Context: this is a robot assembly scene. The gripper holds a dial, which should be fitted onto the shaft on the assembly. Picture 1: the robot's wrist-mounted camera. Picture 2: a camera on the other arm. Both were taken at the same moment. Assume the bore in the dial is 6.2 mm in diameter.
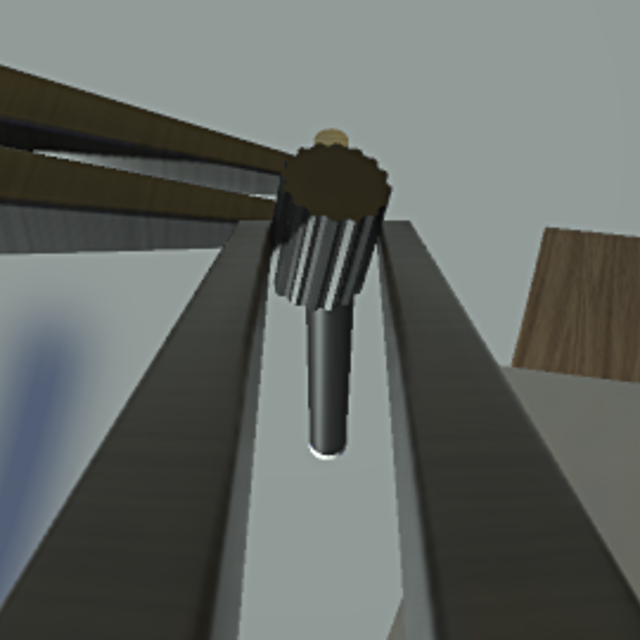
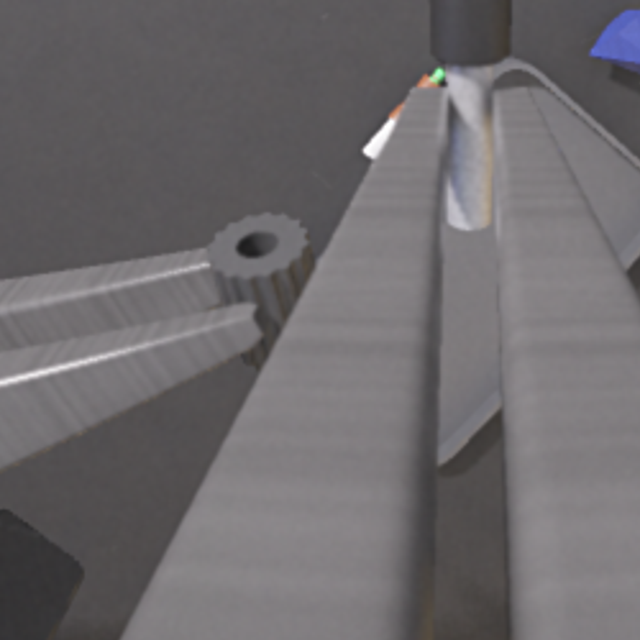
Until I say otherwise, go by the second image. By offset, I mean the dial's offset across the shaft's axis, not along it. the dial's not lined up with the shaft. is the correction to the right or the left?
to the right
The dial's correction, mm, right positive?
29 mm
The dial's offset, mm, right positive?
-29 mm
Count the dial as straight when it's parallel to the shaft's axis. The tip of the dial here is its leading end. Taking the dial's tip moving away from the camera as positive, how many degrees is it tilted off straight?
-8°
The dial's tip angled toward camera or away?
toward
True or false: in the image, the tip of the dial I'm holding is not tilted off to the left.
False
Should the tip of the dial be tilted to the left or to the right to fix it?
The tip should be tilted to the right.
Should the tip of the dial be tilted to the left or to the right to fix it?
The tip should be tilted to the right.
